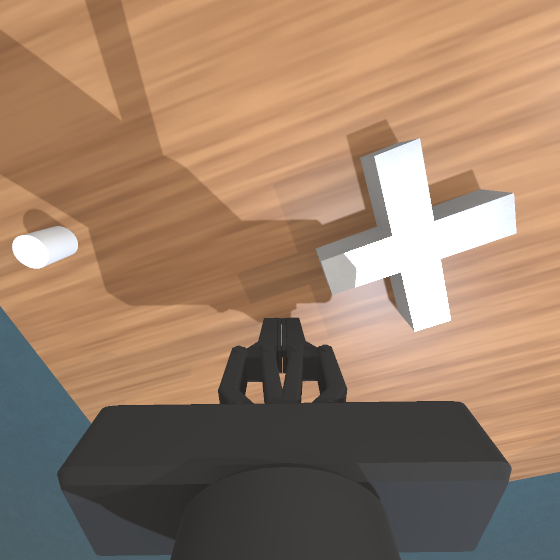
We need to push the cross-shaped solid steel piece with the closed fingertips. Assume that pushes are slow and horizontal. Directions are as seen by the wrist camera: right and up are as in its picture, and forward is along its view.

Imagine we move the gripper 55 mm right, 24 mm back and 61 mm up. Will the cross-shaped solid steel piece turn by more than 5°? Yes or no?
Yes
